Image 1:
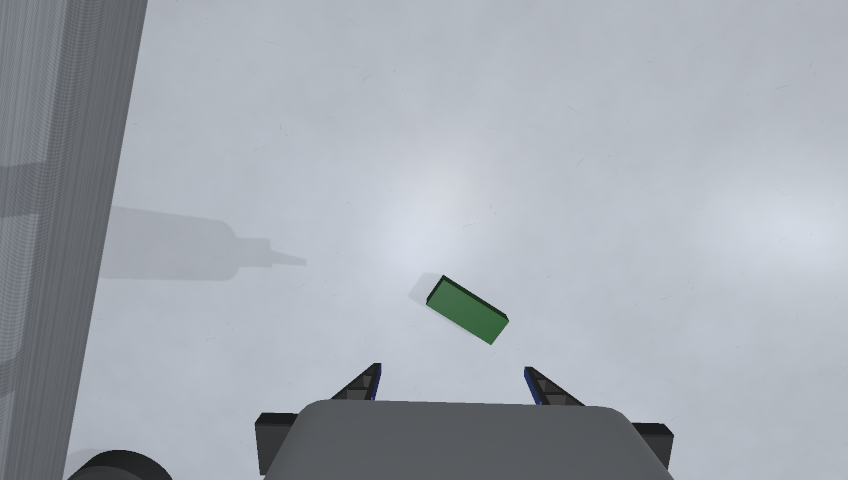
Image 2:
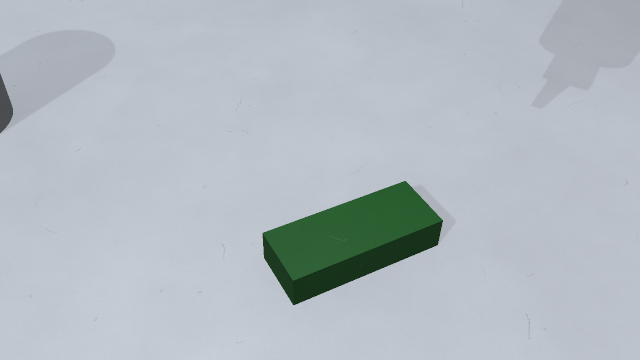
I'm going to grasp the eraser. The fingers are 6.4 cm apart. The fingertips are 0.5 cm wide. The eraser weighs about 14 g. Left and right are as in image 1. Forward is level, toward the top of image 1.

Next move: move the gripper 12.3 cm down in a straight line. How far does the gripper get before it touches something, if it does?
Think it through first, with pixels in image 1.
Path of the gripper's tip: (452, 369) to (444, 281)
Height above the table: 11.4 cm to -0.9 cm
After 11.4 cm, a finger hits the table at (402, 281).
Answer: About 11.4 cm
